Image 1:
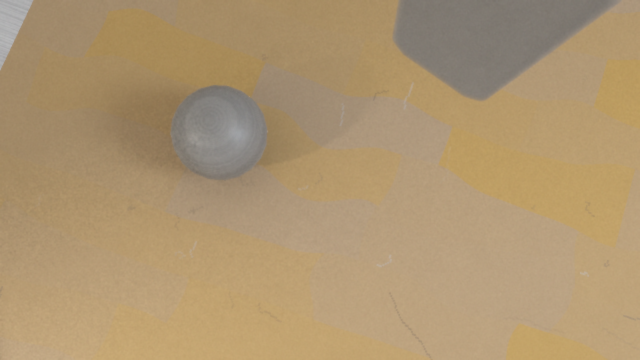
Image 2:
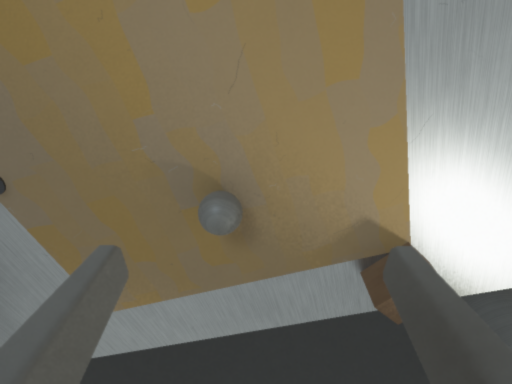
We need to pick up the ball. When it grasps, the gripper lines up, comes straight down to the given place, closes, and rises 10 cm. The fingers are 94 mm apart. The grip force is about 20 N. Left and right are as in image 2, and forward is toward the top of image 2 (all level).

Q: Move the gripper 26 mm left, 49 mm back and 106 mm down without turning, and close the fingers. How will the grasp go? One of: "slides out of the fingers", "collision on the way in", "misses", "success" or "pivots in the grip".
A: success

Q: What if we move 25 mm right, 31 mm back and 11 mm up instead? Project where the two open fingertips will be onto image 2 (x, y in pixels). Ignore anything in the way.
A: (198, 340) and (443, 341)

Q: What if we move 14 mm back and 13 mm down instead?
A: (145, 263) and (366, 264)

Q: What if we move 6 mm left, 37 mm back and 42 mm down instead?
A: (161, 254) and (330, 254)

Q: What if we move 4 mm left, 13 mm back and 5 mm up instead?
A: (118, 297) and (373, 297)
